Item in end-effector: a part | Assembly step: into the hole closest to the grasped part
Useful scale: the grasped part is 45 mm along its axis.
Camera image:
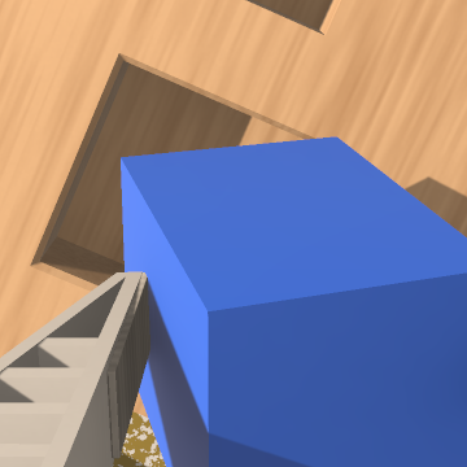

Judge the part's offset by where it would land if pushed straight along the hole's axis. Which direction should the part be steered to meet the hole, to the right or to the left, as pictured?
It should be steered to the left.

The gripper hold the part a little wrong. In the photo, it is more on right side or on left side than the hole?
Right side

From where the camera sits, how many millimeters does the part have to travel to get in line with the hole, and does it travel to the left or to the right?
8.4 mm, to the left

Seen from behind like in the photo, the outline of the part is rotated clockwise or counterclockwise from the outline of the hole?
counterclockwise

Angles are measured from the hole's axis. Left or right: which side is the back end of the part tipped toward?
Right

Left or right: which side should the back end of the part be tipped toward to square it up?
Left

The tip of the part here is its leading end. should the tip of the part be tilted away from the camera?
yes

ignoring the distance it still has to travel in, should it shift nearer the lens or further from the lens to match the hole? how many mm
nearer the lens, 1.4 mm

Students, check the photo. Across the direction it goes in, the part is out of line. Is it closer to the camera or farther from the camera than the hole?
Farther

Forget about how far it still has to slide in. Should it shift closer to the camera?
Yes
